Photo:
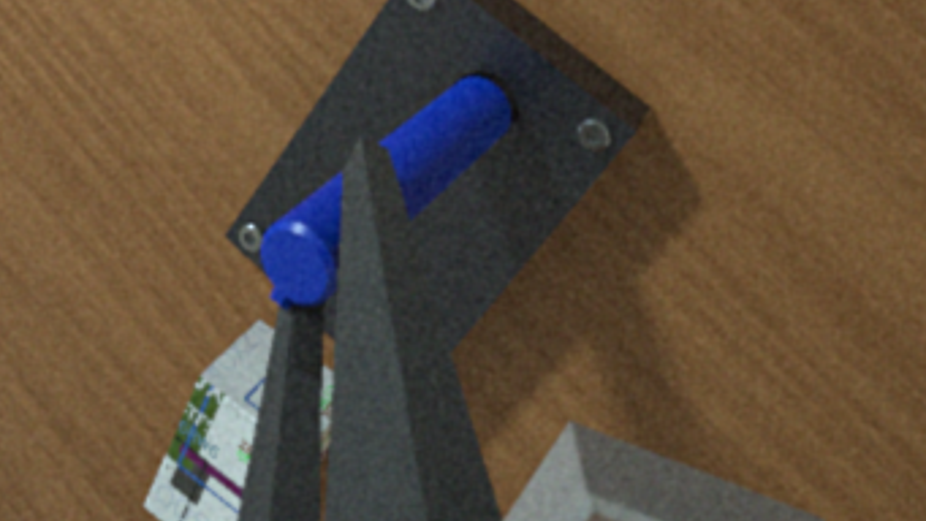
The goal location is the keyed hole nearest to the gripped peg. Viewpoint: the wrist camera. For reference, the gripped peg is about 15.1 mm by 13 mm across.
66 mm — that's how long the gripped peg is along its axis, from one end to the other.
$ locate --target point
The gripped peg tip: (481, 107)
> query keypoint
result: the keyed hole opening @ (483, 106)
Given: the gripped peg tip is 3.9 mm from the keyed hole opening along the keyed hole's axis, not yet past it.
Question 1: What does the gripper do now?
Tilt the gripped peg's back end 6° to the right and 5° toward the top of the picture, pivoting on its tip. Twist it 7° clockwise, as seen from its back end. Shift the gripped peg 1 mm to the left and 1 mm toward the bottom of the picture. Then guide it straight in.
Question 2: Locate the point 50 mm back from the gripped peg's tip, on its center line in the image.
(349, 219)
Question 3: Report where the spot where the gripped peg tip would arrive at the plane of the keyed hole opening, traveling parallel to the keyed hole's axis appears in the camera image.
(487, 102)
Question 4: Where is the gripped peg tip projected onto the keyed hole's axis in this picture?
(477, 112)
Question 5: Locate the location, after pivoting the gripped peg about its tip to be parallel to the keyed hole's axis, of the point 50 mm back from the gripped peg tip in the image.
(381, 201)
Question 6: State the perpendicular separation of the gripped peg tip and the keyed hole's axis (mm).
1 mm
